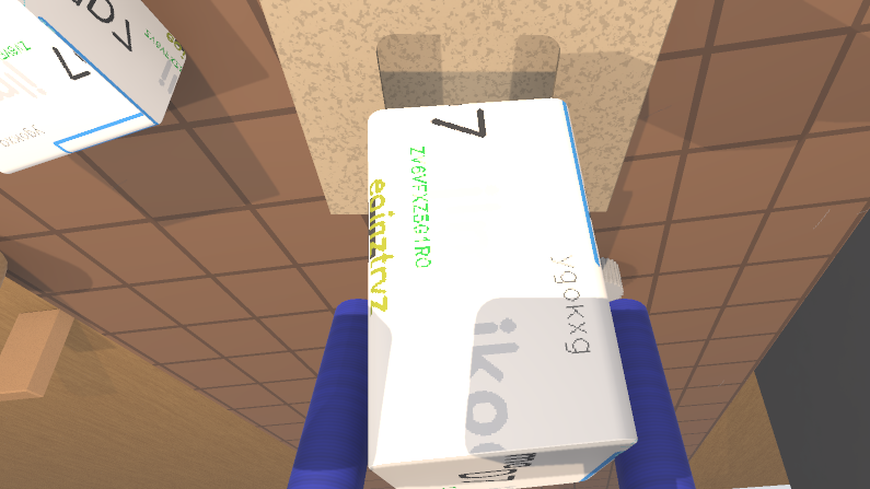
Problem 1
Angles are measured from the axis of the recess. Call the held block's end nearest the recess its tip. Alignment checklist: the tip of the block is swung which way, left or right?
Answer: left

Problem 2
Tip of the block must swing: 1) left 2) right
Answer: 2

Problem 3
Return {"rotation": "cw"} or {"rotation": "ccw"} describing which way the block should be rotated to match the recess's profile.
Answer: {"rotation": "cw"}

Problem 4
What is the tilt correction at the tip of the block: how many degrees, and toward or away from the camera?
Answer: 6° away from the camera

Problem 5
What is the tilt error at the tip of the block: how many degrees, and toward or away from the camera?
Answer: 6° toward the camera

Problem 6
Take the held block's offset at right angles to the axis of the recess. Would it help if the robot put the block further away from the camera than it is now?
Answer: Yes
